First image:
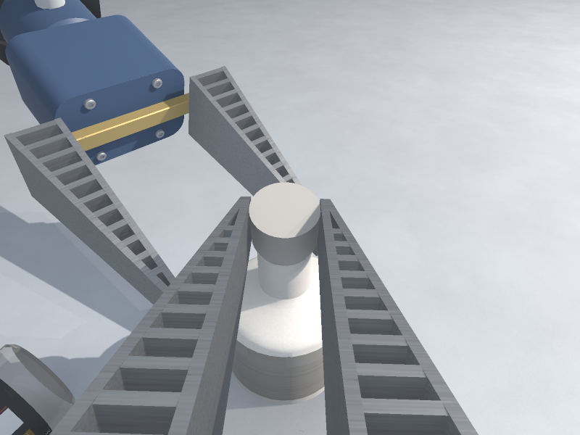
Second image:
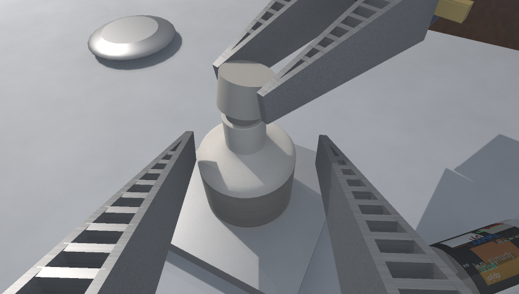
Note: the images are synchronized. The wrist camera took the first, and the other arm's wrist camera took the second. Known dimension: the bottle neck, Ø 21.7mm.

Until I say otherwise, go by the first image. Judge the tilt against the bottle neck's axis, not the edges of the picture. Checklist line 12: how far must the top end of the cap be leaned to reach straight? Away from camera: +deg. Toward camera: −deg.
13°

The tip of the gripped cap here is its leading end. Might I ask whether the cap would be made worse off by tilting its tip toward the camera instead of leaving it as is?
No
